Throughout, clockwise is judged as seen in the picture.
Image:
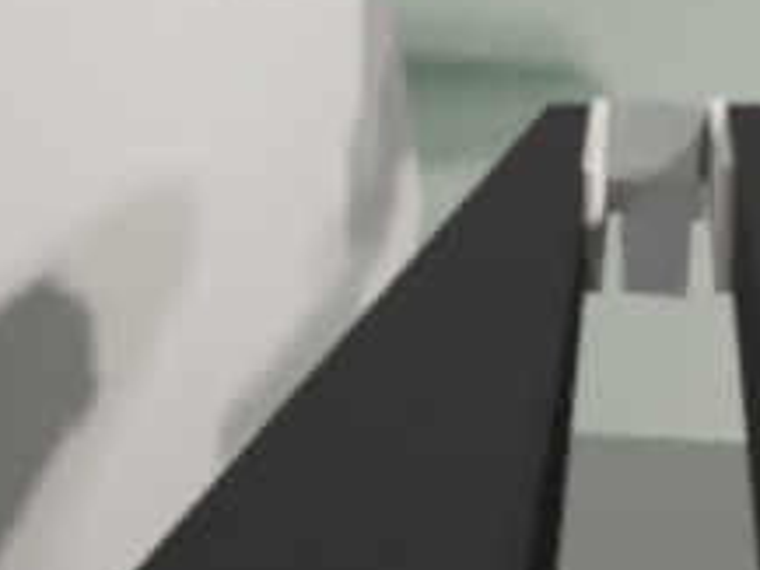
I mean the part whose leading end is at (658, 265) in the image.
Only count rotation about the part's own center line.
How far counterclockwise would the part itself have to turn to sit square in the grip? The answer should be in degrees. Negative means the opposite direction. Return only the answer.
6
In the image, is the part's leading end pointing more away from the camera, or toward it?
Away
